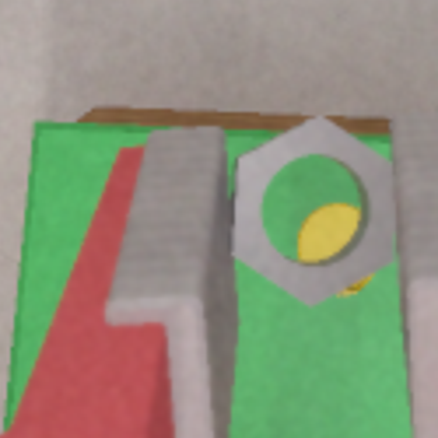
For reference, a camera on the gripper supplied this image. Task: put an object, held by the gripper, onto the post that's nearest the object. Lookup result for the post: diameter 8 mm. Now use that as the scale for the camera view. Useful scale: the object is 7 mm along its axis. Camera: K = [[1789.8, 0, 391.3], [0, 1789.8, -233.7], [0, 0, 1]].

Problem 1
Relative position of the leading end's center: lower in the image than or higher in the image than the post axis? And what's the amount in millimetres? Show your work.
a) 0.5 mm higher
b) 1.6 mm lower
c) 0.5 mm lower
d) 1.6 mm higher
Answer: Leading end at (308, 207), post at (337, 244)
Gap along the axis ≈ 24.7 mm
Pushed straight on, it lands at (317, 227)
Its miss has a component of 16.9 px up in the image
Scale that way ≈ 10.75 px/mm
Offset = 16.9 / 10.75 = 1.6 mm
Final answer: d
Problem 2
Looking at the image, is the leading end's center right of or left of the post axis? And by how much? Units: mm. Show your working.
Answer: Leading end at (308, 207), post at (337, 244)
Gap along the axis ≈ 24.7 mm
Pushed straight on, it lands at (317, 227)
Its miss has a component of 20.6 px left
Scale that way ≈ 10.42 px/mm
Offset = 20.6 / 10.42 = 2.0 mm
Final answer: left, 2.0 mm
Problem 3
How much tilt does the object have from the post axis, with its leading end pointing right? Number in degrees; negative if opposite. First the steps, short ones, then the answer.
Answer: Leading end at (308, 207)
10 mm back along its center line: (319, 211)
If it were straight, that would be at (304, 197)
The difference has a component of 15.8 px right
At about 12.89 px/mm, that's 15.8 / 12.89 = 1.2 mm
Its tail end leans asin(1.2 / 10) = 7° that way, so its leading end points left
Final answer: -7
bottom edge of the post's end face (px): (337, 285)
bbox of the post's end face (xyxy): [297, 203, 377, 285]
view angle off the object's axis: 5 degrees
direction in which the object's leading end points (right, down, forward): [-0.13, 0.21, 0.97]
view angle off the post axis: 3 degrees
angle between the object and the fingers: 23 degrees
